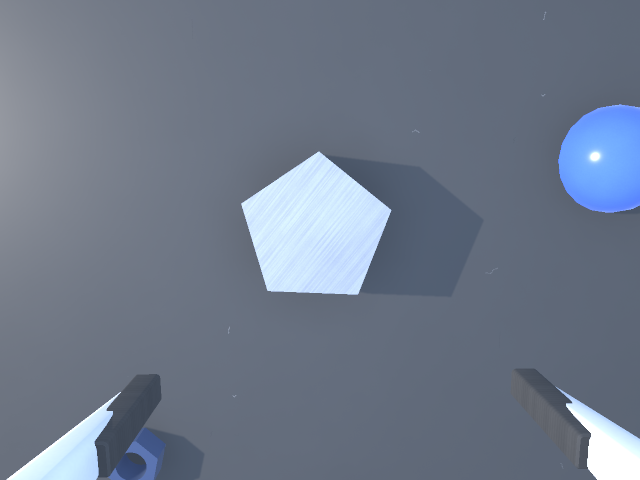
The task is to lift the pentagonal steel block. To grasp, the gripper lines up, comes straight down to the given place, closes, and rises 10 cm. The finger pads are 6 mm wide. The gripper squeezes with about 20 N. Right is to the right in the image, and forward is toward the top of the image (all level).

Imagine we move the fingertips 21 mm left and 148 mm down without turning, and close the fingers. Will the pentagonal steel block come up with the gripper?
No
